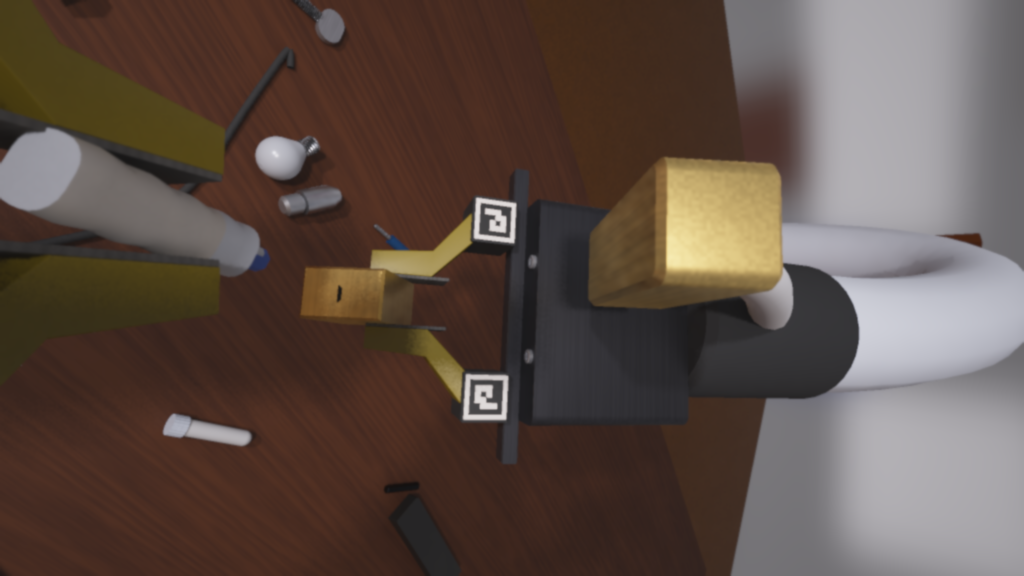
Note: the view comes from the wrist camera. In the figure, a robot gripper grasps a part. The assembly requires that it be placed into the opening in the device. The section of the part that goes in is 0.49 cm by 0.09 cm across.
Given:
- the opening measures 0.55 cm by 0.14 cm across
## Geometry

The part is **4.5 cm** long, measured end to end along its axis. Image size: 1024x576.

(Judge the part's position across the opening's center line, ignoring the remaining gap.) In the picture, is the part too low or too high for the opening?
It's too high in the picture.
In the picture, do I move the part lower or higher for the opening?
Move it lower in the picture.
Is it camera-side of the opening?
Yes.
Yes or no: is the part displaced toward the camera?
Yes
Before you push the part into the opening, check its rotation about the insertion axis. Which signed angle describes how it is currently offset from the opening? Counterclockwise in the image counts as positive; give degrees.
-19.6°
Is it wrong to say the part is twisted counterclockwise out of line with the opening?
Yes
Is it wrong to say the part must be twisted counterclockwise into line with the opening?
No
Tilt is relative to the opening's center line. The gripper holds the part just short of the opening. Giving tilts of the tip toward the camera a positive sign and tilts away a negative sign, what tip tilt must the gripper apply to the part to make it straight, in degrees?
+2.0°
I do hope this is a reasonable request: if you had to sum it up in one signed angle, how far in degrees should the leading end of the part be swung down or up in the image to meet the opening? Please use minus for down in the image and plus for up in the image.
+2.6°
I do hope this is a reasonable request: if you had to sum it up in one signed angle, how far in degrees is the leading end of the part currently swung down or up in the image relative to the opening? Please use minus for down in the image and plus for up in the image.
-2.6°
